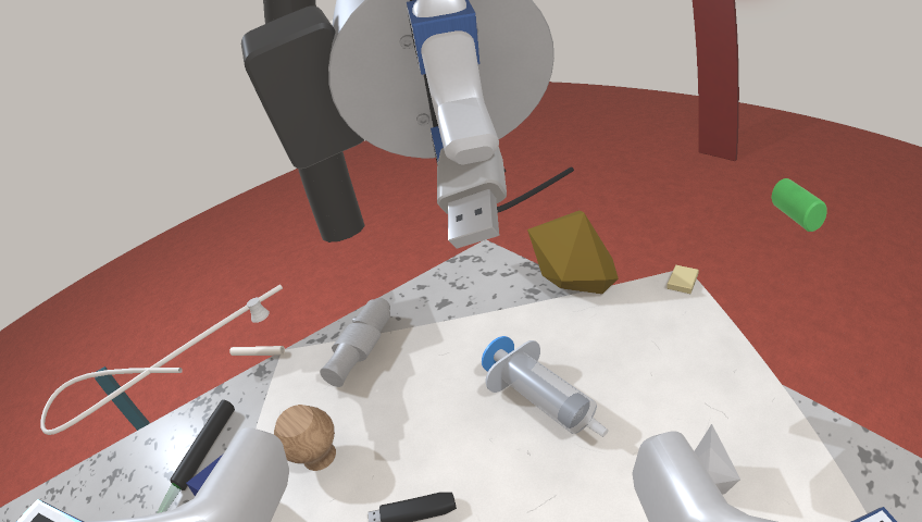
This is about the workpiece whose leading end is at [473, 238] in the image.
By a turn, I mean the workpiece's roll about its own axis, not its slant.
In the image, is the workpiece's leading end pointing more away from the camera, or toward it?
toward

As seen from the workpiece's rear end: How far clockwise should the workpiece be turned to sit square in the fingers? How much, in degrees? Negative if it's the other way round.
-22
